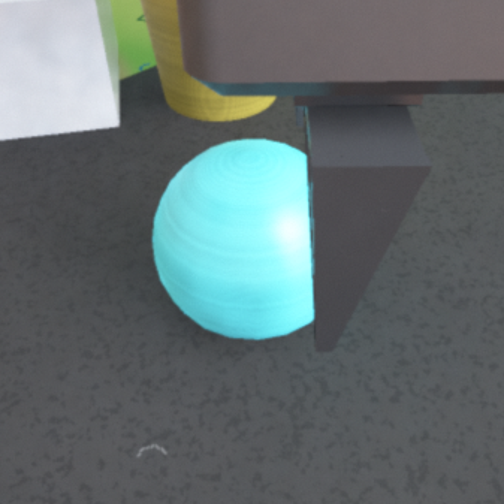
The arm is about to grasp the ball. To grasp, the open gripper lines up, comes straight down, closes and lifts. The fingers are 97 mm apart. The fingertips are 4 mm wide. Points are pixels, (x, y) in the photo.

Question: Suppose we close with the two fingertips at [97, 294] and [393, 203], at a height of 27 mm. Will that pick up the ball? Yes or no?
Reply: Yes
